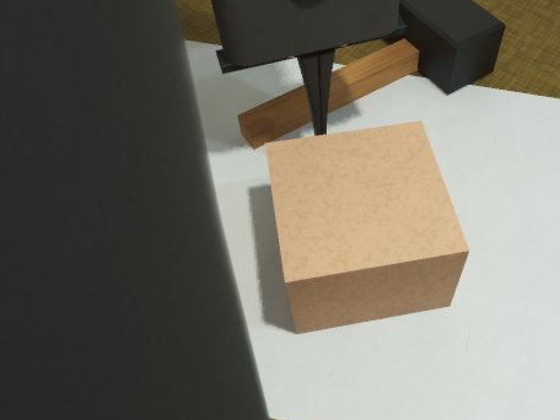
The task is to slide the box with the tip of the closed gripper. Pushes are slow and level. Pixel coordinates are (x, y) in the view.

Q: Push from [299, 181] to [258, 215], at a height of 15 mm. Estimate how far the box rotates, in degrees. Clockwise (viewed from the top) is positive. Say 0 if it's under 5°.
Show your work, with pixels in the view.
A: In the view, it goes mostly left.
The center of mass is at [359, 226]. Projected to the push's height, it's at [359, 244].
The push's line passes above the center of mass.
Pushing left, above the center of mass, turns it counterclockwise.
Answer: -15
